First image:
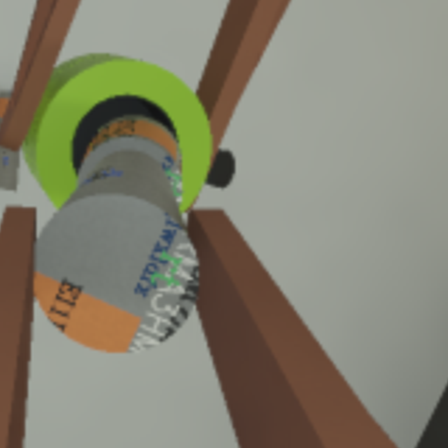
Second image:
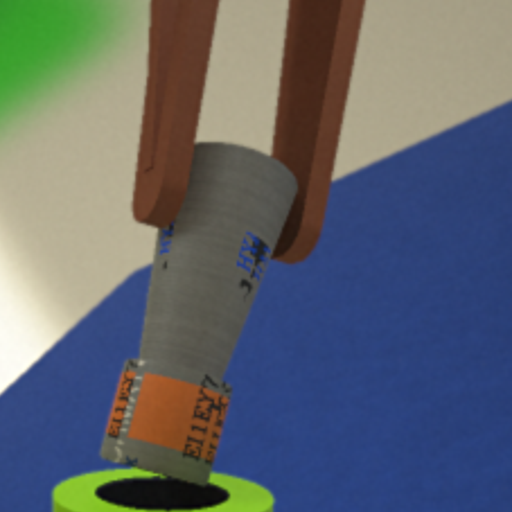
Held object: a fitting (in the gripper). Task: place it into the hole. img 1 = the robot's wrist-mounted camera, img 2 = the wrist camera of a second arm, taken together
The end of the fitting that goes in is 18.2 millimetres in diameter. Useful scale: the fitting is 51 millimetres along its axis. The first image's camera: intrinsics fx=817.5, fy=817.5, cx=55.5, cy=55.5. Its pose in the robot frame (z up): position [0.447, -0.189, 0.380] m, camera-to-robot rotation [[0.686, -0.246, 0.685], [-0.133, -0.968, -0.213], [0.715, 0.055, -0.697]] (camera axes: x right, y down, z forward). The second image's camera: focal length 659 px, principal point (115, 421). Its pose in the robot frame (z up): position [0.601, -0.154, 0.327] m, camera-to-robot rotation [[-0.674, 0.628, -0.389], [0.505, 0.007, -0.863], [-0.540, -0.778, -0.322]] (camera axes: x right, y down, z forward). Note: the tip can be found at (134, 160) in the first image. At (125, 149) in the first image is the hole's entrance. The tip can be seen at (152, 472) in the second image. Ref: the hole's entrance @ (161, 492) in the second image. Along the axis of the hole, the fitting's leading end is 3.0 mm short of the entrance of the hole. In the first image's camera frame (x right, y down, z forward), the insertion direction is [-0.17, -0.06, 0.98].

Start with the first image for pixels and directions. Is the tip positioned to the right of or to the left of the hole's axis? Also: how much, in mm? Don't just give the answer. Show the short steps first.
Tip at (134, 160), hole at (125, 149)
Gap along the axis ≈ 3.0 mm
Pushed straight in, it lands at (130, 157)
Its miss has a component of 4.8 px to the right
Scale that way ≈ 4.96 px/mm
Offset = 4.8 / 4.96 = 1.0 mm
So: 1.0 mm right

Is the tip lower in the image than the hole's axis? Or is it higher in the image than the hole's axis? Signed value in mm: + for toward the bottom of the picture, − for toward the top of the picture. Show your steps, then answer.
Tip at (134, 160), hole at (125, 149)
Gap along the axis ≈ 3.0 mm
Pushed straight in, it lands at (130, 157)
Its miss has a component of 8.1 px toward the bottom of the picture
Scale that way ≈ 5.06 px/mm
Offset = 8.1 / 5.06 = 1.6 mm
So: 1.6

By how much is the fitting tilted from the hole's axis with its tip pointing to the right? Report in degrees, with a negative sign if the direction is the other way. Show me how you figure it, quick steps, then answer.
Tip at (134, 160)
50 mm back along its center line: (114, 271)
If it were straight, that would be at (236, 230)
The difference has a component of 114.6 px to the left
At about 7.26 px/mm, that's 114.6 / 7.26 = 15.8 mm
Its tail end leans asin(15.8 / 50) = 18° that way, so its tip points to the right
So: 18

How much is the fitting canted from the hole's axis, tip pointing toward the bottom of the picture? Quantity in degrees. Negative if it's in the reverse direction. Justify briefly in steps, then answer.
Tip at (134, 160)
50 mm back along its center line: (114, 271)
If it were straight, that would be at (236, 230)
The difference has a component of 40.7 px toward the bottom of the picture
At about 7.43 px/mm, that's 40.7 / 7.43 = 5.5 mm
Its tail end leans asin(5.5 / 50) = 6° that way, so its tip points toward the top of the picture
So: -6
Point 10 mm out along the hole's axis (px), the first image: (139, 159)
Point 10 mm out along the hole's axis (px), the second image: (163, 431)
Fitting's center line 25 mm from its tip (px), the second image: (191, 326)
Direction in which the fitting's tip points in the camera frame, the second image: [-0.26, 0.96, -0.07]
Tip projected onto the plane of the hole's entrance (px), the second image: (152, 490)

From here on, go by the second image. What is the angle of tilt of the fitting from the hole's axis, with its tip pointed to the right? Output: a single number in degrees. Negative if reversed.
-14

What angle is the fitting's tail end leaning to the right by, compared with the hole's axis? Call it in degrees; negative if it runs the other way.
14
